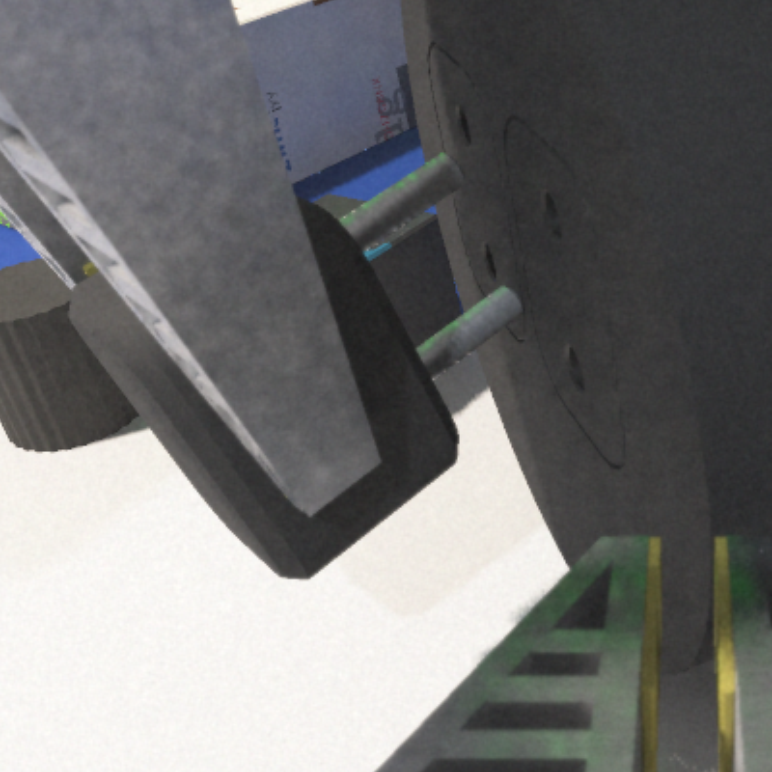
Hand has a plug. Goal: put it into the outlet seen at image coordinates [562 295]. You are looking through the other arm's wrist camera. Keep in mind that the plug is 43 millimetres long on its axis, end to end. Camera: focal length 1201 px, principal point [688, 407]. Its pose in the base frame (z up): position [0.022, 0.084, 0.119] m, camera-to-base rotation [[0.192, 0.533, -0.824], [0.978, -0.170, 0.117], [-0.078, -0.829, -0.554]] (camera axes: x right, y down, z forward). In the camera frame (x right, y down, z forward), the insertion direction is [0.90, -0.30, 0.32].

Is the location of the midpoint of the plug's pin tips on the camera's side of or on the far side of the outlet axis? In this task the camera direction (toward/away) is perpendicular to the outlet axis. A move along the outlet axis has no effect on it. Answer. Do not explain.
far side

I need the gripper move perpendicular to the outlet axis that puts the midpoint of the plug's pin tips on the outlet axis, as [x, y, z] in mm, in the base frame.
[18.4, 4.7, -0.4]

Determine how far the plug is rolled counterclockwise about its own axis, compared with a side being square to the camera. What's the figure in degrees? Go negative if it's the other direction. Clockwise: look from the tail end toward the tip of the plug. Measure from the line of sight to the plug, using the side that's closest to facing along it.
-29

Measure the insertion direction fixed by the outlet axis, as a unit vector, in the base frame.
[-0.25, 0.97, 0.00]

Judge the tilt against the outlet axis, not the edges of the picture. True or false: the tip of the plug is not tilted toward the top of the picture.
False

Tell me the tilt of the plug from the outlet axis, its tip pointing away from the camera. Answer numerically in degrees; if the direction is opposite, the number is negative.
10

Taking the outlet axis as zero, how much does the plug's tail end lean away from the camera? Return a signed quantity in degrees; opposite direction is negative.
-10

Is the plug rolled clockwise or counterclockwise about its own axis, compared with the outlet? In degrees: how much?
2° counterclockwise

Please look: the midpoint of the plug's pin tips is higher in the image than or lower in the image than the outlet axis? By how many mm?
8.9 mm higher

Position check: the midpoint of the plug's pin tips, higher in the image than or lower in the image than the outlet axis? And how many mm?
8.9 mm higher

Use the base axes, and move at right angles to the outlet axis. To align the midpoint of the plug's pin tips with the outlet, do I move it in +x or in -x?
+x

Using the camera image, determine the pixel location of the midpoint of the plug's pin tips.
[485, 235]

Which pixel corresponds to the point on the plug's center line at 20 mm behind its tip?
[352, 329]

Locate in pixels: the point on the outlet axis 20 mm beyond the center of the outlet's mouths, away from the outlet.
[384, 346]

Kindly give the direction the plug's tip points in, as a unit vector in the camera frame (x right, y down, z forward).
[0.69, -0.59, 0.41]

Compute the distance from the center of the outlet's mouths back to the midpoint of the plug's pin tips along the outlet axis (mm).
2.9

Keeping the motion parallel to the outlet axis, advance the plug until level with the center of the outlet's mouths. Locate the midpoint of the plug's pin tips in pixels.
[508, 229]

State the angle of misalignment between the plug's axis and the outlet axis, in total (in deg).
21
